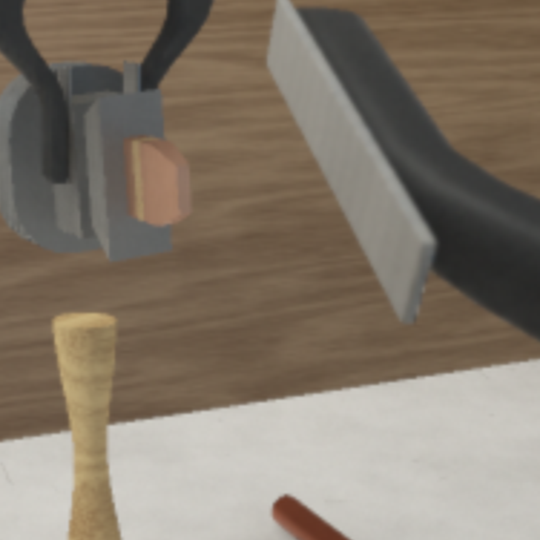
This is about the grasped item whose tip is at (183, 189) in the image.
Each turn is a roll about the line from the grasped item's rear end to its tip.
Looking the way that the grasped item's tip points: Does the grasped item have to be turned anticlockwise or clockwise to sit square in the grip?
anticlockwise
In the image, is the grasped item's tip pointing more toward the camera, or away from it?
toward
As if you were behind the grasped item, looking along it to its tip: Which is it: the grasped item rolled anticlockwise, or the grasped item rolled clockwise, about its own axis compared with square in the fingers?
clockwise
